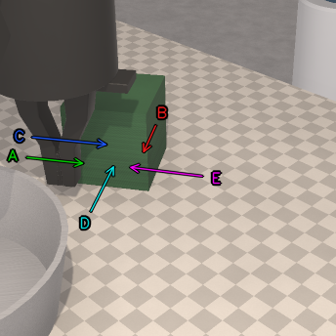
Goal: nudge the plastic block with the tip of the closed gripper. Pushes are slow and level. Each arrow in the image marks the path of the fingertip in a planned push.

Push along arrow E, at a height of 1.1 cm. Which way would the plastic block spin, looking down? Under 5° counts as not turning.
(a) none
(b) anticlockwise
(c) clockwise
c
